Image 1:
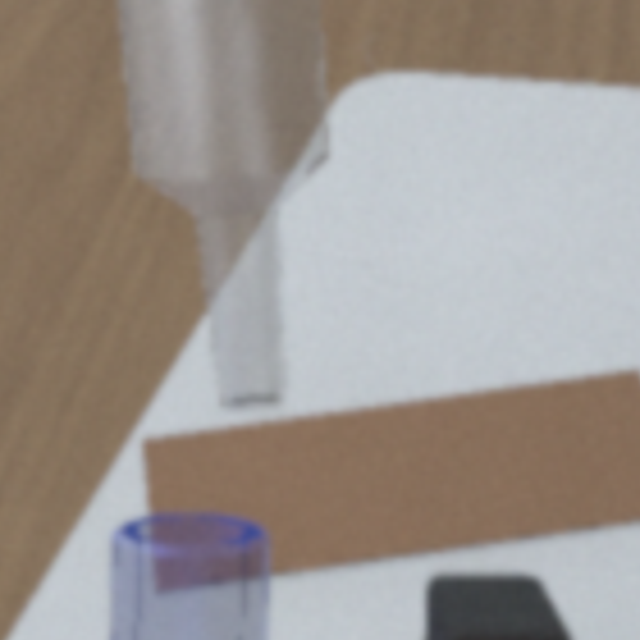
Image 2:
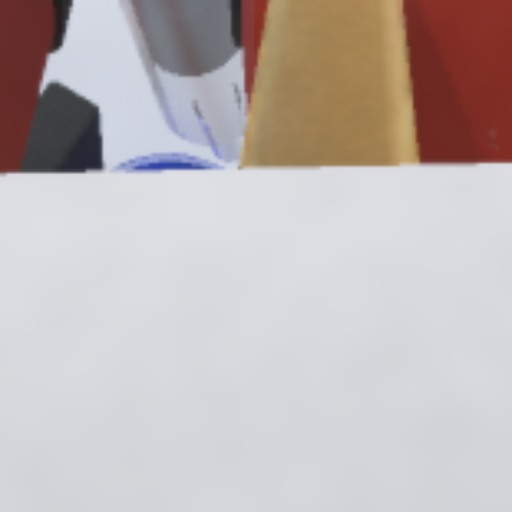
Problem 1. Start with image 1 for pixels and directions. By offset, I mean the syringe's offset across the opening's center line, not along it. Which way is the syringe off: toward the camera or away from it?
Away from the camera, 9.7 mm.
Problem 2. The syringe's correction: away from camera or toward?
Toward the camera.
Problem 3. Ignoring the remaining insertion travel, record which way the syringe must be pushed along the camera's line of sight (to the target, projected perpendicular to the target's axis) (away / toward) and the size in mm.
Toward, 9.7 mm
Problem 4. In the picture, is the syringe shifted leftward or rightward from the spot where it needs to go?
It's shifted rightward.
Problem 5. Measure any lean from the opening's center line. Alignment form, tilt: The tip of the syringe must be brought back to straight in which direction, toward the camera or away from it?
The tip must be brought back 4° toward the camera.
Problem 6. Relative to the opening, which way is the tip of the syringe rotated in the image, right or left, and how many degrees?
Right, 6 degrees
